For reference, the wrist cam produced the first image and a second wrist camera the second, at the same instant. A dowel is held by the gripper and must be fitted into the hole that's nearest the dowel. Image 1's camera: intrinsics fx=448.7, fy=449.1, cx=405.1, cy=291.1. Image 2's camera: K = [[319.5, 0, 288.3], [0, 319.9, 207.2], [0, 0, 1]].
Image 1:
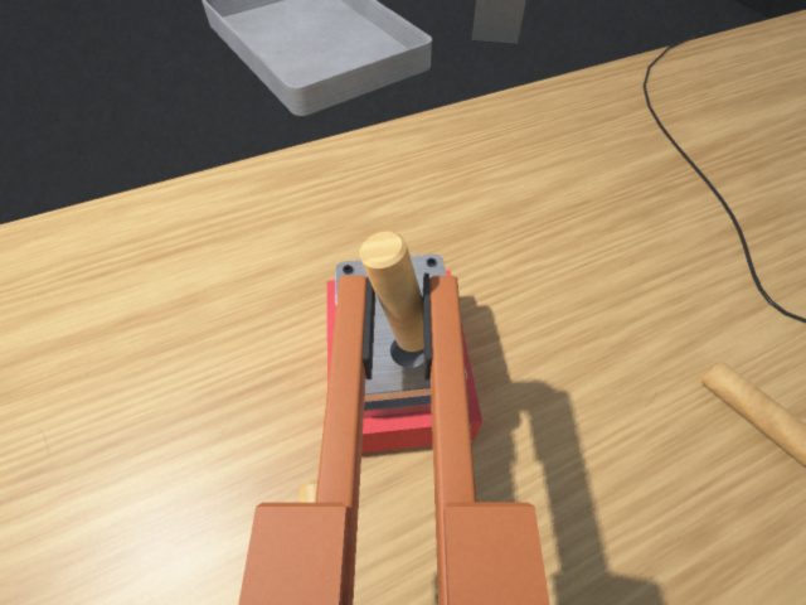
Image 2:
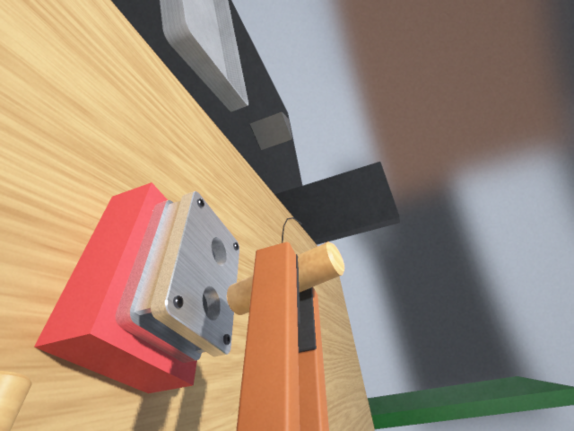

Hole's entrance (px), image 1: [409, 350]
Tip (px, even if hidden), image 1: [414, 336]
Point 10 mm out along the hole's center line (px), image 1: [409, 337]
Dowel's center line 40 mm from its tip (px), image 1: [389, 266]
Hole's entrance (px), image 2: [211, 303]
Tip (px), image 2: [235, 300]
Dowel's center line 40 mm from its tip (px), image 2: [317, 265]
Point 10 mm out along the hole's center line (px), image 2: [232, 298]
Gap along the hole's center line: 10 mm
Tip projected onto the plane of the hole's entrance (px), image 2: [214, 305]
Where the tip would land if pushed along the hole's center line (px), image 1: [414, 350]
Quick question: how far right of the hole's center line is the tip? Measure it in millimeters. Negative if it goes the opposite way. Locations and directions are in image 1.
+2
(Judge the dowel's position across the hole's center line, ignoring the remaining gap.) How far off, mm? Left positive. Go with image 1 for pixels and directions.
-2 mm
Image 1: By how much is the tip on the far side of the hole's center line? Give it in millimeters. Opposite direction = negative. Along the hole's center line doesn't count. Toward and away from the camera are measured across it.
0
